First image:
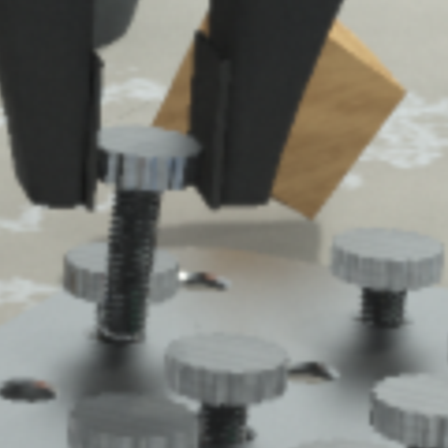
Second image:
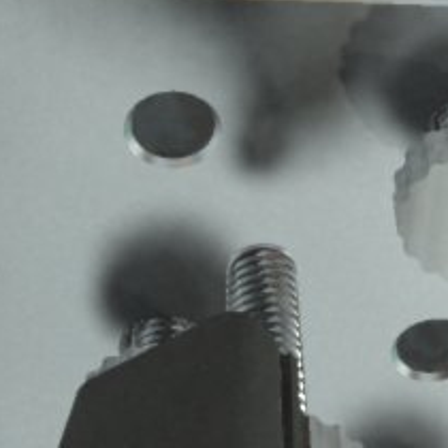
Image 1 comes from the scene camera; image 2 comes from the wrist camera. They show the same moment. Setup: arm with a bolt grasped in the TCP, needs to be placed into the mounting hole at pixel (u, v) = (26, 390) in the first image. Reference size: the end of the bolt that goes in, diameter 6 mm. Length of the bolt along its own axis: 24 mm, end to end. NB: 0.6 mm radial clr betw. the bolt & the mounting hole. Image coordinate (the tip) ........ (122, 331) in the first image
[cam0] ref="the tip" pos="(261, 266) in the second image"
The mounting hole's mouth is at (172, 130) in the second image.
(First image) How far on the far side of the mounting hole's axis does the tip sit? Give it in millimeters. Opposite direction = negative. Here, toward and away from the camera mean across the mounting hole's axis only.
4
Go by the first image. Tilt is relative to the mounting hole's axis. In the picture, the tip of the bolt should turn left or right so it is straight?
right
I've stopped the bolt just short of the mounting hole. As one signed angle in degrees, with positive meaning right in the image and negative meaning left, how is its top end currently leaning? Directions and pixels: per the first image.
3°
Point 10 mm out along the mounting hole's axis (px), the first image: (30, 311)
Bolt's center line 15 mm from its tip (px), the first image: (135, 211)
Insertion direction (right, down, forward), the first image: [-0.03, 0.93, 0.36]
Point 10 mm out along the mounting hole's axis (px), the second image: (165, 213)
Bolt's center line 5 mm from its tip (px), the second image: (263, 314)
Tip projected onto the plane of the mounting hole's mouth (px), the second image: (261, 209)
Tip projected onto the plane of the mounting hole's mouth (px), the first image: (118, 385)
